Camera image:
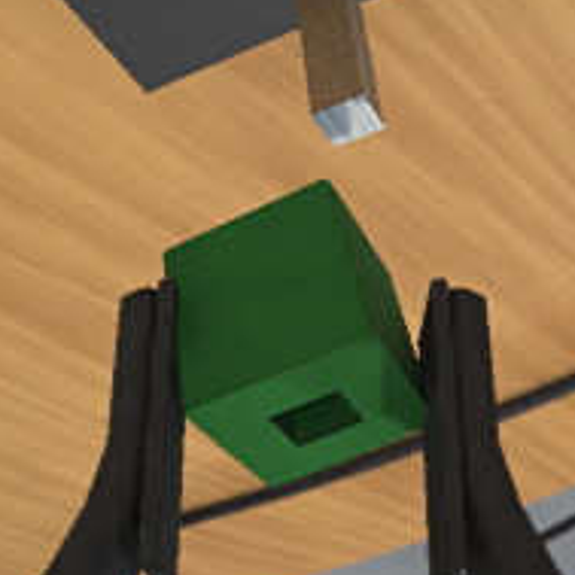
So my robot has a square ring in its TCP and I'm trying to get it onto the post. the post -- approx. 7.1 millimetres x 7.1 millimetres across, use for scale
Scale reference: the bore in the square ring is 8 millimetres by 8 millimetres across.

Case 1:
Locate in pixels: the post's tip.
(348, 121)
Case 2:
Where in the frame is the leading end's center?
(280, 263)
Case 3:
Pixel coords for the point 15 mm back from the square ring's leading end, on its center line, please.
(305, 367)
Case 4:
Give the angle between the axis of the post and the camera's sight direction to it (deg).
48
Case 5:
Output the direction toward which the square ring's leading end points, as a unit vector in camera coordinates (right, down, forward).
[-0.19, -0.69, 0.70]
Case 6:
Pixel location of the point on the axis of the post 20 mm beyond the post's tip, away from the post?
(369, 251)
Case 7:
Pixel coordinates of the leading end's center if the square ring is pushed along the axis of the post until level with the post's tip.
(270, 149)
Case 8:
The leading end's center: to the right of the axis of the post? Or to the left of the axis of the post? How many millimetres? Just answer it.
10 mm left
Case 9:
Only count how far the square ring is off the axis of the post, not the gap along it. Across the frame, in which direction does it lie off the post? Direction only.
left
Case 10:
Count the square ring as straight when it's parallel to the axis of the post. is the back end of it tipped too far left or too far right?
right
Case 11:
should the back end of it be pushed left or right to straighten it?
left
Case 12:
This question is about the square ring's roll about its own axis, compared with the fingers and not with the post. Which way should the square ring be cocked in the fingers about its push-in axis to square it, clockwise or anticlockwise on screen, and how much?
clockwise, 24°
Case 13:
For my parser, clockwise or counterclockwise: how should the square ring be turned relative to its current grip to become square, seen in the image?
clockwise
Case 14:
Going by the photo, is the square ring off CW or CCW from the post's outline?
It's off 3° CW.
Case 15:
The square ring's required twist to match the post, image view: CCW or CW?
CCW
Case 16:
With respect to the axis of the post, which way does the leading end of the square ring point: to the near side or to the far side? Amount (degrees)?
5 deg to the far side
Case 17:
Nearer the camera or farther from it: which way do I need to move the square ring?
Nearer the camera.
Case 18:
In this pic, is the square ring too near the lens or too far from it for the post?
Too far
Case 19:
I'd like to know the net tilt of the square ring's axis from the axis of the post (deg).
8
